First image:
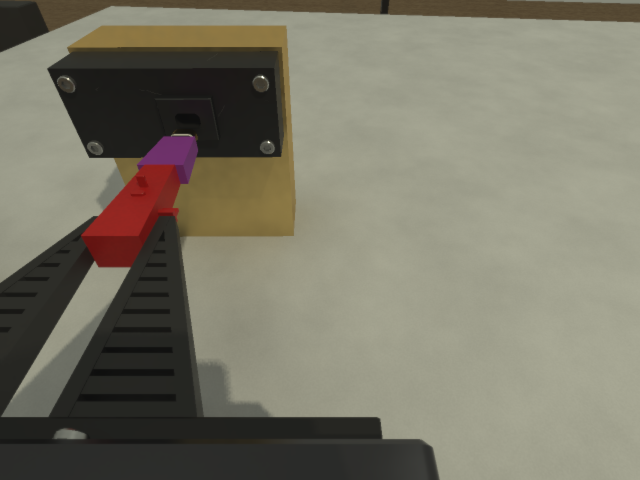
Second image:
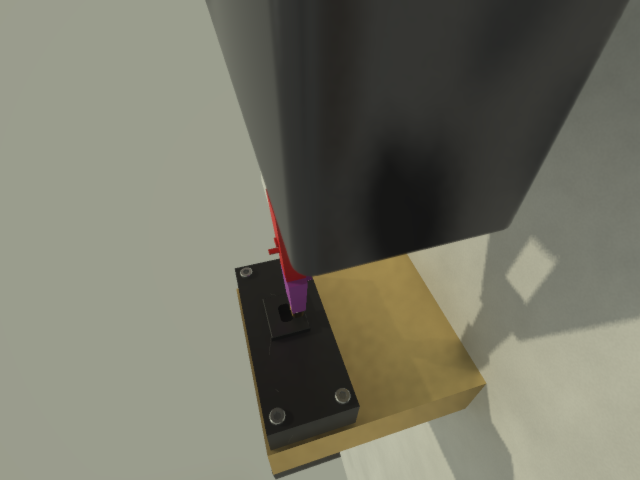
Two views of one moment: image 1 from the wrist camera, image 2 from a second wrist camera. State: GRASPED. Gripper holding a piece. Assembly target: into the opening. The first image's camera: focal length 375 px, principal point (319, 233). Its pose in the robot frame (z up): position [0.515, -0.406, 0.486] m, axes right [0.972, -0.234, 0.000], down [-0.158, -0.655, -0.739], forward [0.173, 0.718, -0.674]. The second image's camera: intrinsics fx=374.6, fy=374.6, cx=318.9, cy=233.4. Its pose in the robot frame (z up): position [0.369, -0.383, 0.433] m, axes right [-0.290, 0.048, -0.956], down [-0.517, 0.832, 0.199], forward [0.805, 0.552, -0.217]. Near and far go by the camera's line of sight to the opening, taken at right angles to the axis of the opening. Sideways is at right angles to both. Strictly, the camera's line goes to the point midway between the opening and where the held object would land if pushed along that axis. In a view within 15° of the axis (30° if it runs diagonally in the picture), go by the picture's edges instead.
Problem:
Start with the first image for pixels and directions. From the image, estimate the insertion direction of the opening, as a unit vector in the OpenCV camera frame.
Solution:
[-0.01, -0.67, 0.74]
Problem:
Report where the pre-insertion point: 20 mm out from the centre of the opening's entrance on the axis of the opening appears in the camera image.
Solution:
(174, 145)
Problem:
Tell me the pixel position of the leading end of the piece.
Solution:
(186, 135)
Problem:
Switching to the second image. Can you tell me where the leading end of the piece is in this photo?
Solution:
(296, 309)
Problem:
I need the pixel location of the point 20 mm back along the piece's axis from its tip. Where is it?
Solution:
(294, 284)
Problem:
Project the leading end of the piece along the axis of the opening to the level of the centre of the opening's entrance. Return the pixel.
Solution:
(296, 312)
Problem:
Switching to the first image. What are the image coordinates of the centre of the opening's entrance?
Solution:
(187, 120)
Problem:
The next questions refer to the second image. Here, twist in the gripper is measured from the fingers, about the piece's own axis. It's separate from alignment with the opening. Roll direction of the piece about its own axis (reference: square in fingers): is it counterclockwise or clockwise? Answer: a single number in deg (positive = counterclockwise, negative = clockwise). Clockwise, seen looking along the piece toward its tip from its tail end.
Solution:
0
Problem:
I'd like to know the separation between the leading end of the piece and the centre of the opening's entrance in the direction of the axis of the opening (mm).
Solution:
3
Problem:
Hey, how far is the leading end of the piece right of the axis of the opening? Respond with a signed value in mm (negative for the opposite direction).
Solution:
5
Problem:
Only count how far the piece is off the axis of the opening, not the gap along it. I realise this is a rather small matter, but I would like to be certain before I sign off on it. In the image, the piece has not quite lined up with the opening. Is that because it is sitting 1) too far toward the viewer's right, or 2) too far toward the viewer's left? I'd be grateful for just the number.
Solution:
1
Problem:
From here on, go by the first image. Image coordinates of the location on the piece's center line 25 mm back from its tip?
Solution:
(167, 167)
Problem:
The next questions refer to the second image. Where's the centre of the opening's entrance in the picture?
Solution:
(285, 312)
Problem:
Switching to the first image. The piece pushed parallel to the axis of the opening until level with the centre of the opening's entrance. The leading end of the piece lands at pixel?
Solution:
(187, 132)
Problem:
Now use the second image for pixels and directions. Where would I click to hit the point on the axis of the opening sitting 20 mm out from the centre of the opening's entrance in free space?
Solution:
(283, 287)
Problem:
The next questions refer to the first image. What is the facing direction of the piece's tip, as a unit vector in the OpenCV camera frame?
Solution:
[0.00, -0.66, 0.75]
